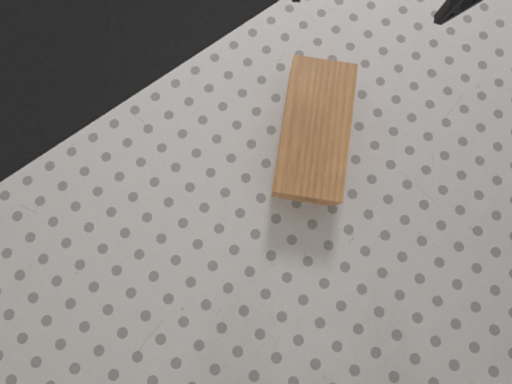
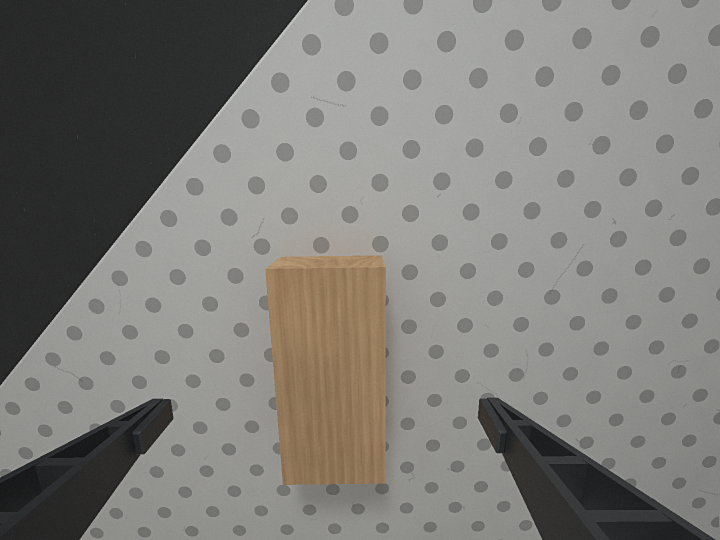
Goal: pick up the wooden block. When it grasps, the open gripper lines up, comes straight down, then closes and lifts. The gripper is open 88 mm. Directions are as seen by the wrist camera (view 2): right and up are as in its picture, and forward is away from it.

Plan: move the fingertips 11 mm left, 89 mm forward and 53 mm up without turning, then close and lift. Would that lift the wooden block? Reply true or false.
false

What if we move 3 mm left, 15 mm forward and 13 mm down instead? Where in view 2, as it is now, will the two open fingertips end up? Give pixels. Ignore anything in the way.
[188, 428] and [452, 428]

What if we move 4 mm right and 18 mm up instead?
[187, 347] and [492, 346]

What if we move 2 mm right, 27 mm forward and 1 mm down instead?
[219, 379] and [456, 378]
